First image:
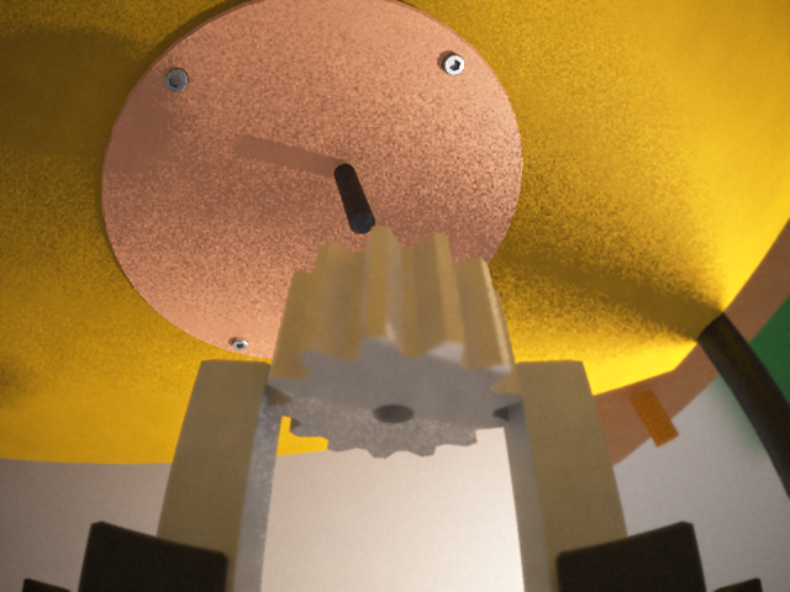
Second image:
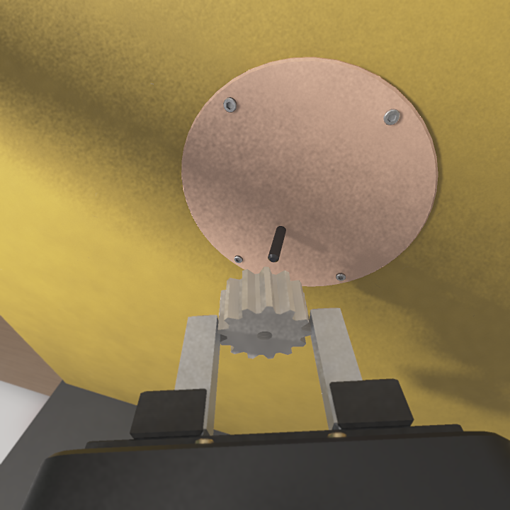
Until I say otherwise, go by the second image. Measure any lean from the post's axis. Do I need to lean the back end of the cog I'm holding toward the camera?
No.

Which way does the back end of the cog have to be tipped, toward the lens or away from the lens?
Away from the lens

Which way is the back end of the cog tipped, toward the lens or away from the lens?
Toward the lens

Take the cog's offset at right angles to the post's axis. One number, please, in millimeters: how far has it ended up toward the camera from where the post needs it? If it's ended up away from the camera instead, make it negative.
+0.8 mm

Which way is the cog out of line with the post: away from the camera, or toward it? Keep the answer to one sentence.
It is out of line toward the camera.

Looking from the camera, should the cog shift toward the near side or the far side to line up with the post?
Far side

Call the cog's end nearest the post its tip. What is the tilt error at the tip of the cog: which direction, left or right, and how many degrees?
Left, 14°

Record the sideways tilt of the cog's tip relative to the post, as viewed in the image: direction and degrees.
Left, 14°
